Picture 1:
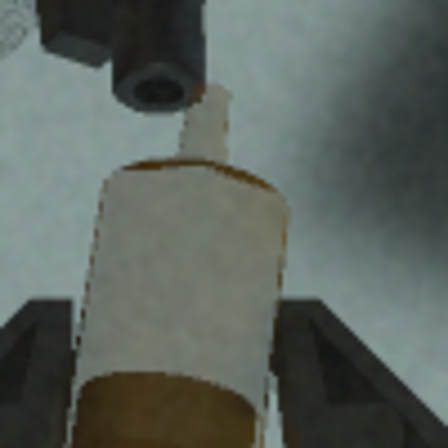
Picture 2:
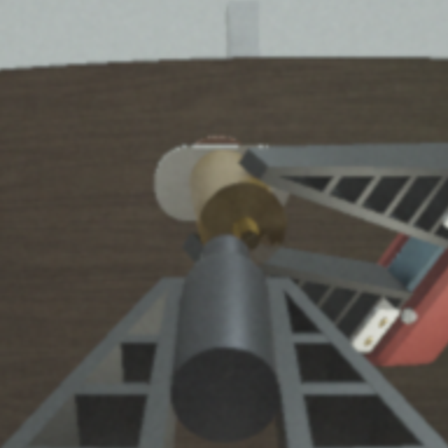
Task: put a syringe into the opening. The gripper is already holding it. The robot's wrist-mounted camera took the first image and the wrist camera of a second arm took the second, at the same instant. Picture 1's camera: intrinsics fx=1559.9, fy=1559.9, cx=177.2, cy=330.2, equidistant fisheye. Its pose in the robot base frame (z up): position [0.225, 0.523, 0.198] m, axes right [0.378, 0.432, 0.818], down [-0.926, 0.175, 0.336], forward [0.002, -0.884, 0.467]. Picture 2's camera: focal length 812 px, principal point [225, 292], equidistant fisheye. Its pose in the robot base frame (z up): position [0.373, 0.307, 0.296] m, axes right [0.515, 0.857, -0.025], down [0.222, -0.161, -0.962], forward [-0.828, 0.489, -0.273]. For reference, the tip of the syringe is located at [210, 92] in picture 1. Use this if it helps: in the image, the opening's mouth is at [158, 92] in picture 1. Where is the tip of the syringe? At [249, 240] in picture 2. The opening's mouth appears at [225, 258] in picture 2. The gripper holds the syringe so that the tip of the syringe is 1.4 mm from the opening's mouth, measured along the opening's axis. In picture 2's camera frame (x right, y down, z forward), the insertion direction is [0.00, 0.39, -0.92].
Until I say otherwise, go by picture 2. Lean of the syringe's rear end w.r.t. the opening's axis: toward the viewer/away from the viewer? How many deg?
away, 6°

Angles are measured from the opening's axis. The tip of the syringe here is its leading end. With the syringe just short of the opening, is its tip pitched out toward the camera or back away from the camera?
Out toward the camera

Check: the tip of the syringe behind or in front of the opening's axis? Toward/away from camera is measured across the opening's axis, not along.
in front

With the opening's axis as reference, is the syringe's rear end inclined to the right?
no

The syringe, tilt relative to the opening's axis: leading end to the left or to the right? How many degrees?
right, 5°

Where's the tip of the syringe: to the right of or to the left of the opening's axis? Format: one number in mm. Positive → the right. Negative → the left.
4.7

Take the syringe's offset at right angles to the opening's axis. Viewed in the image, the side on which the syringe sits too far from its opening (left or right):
Right
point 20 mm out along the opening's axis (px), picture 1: [158, 273]
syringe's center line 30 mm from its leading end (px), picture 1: [171, 377]
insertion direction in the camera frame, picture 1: [0.00, -0.92, 0.40]
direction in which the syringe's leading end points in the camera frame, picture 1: [0.13, -0.92, 0.38]
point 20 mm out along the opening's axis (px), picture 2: [225, 224]
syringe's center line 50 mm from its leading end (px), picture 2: [227, 192]
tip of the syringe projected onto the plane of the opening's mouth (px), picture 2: [250, 242]
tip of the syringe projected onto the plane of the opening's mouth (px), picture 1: [210, 80]

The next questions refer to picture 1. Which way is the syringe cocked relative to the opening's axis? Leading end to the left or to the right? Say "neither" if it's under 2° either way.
right

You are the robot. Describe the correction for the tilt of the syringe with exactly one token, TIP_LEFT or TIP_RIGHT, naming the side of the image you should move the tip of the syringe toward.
TIP_LEFT
